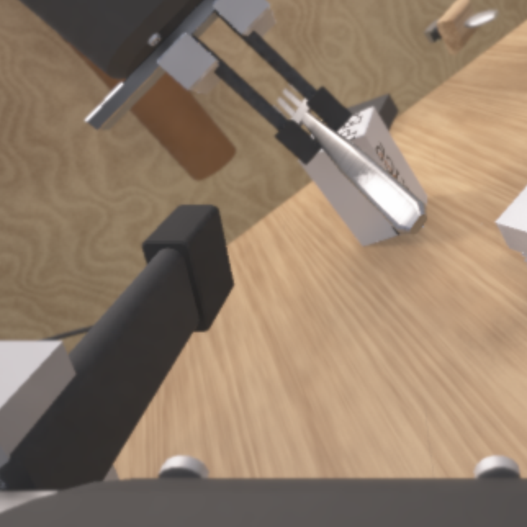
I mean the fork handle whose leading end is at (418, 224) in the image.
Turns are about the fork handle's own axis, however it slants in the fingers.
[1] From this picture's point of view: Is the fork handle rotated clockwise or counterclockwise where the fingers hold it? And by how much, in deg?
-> 9.7° counterclockwise
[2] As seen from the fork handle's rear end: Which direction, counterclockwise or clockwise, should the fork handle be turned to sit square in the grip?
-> counterclockwise
